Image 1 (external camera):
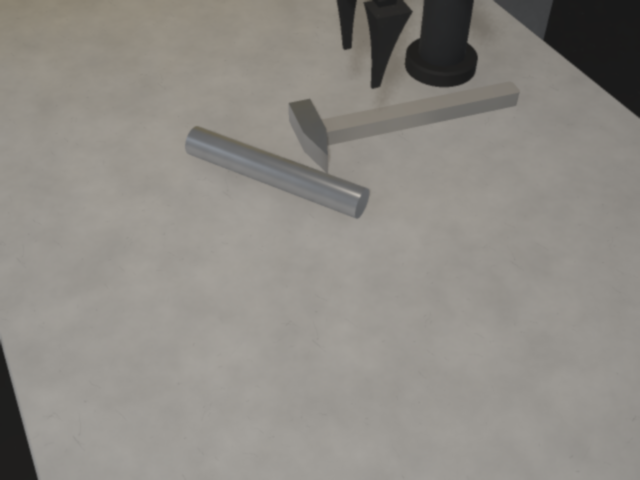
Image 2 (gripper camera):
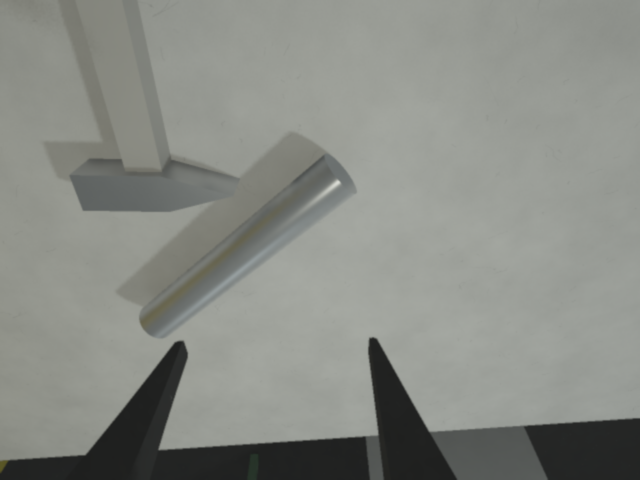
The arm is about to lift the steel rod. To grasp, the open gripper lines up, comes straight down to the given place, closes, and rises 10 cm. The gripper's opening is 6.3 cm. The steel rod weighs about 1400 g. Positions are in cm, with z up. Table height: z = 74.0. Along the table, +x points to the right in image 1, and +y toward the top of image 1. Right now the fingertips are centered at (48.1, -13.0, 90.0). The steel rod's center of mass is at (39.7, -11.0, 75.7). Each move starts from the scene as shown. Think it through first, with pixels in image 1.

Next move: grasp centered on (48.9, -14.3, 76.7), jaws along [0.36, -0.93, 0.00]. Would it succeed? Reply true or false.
Open fingertips: (351, 166) and (375, 205)
Their height above the table: 2.7 cm
Way in: clear.
The fingers overlap it by 0.6 cm from their tips.
They meet a corner or a slope.
That's too steep for friction to hold.
Answer: false

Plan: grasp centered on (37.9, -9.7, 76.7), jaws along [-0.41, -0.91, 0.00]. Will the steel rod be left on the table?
Open fingertips: (243, 173) and (270, 138)
Their height above the table: 2.7 cm
Way in: clear.
The fingers overlap it by 0.6 cm from their tips.
They meet a corner or a slope.
That's too steep for friction to hold.
Answer: Yes

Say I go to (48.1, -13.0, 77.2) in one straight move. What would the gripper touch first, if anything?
Path of the gripper's tip: (360, 67) to (355, 173)
Height above the table: 16.0 cm to 3.2 cm
Nothing is in the way.
Answer: Nothing
